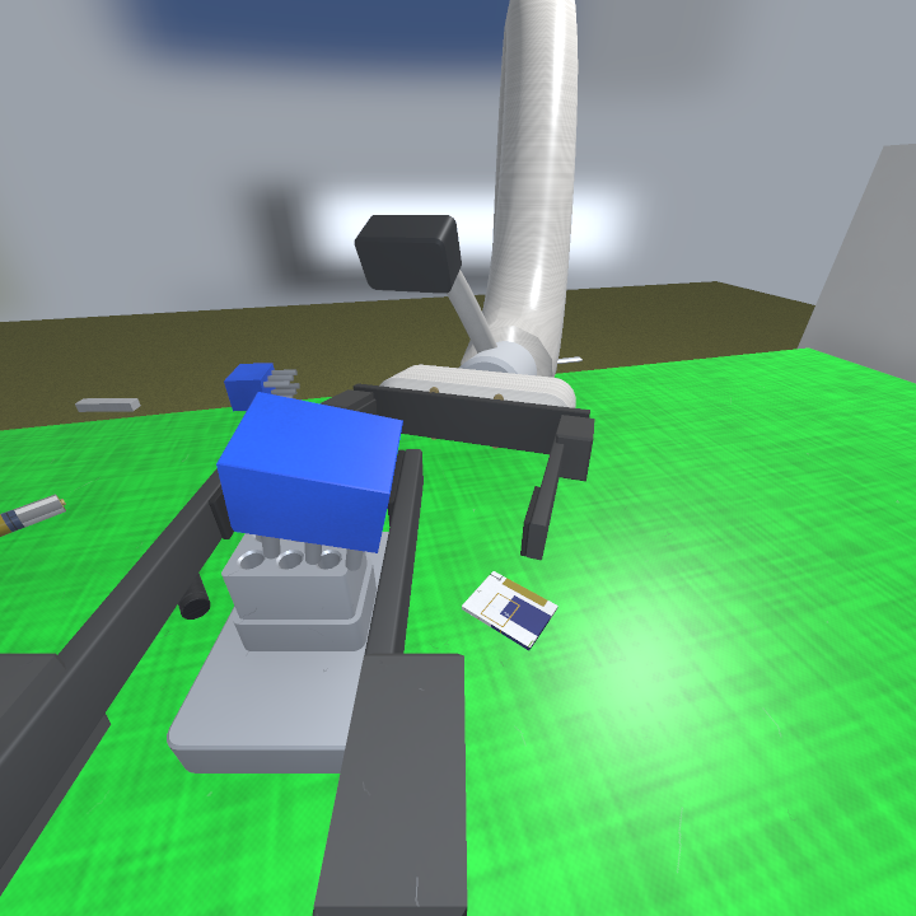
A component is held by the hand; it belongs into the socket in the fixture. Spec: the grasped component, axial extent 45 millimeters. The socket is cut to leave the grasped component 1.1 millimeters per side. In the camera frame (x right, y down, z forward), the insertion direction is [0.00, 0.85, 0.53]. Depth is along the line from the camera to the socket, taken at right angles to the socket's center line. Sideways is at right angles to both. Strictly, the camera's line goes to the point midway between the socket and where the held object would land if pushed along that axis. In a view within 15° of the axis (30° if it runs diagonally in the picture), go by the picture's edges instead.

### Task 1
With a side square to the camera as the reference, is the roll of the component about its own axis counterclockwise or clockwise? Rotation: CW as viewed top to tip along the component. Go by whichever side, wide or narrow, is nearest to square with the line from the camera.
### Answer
Clockwise
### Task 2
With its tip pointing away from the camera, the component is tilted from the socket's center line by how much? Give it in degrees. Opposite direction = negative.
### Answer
19
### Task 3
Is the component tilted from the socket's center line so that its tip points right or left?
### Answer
Left
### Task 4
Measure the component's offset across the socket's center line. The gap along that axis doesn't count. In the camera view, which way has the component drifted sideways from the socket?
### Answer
To the right
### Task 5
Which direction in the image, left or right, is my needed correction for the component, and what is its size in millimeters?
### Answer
Left, 6.8 mm
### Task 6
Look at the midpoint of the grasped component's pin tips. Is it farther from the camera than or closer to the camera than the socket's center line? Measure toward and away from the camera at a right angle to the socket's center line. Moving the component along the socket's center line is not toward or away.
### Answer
Closer
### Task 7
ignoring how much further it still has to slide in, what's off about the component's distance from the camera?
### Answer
it's too close
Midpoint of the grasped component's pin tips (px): [318, 541]
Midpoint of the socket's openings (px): [295, 545]
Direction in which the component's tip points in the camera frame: [-0.24, 0.67, 0.70]
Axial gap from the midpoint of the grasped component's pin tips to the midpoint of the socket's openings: 5.2 mm
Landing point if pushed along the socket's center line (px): [321, 553]
